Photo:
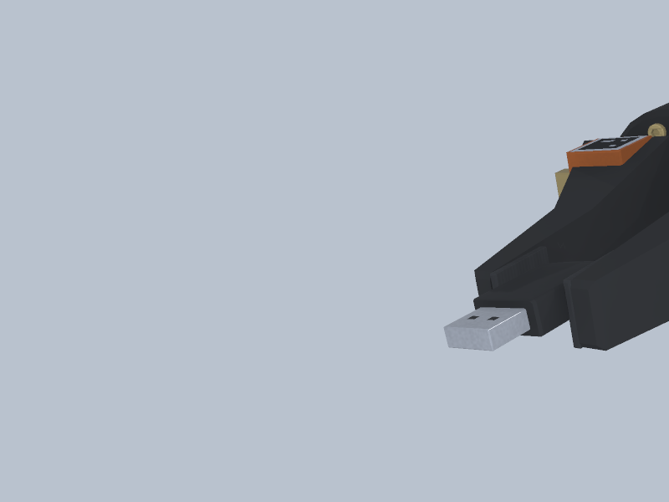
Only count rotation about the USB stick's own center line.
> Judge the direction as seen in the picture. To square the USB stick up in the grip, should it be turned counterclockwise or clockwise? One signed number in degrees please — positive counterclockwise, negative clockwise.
-5

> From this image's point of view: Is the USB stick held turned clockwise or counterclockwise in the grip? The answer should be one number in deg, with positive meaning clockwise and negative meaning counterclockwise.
-5

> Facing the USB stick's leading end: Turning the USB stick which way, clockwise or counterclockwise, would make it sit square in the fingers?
Clockwise
